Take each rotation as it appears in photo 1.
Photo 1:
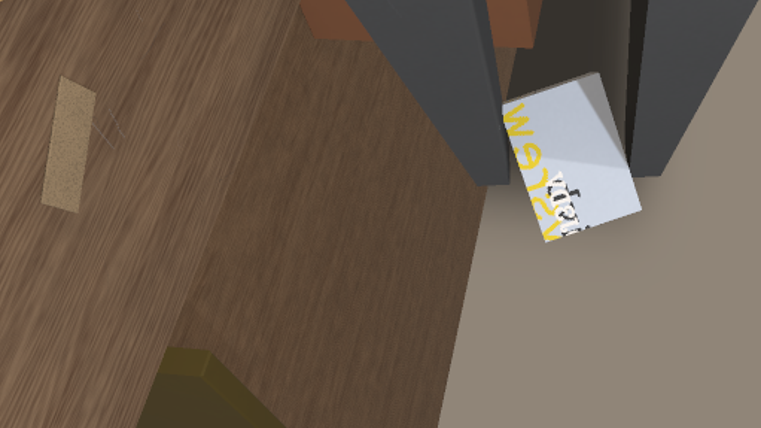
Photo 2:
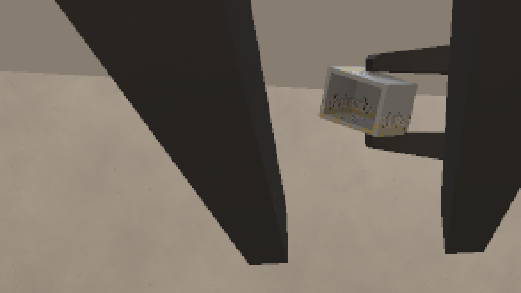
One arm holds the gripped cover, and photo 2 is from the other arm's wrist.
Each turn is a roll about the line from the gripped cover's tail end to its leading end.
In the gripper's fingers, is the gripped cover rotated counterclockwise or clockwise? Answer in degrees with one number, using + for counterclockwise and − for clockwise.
15
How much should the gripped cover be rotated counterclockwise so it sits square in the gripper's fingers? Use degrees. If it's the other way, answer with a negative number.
-15
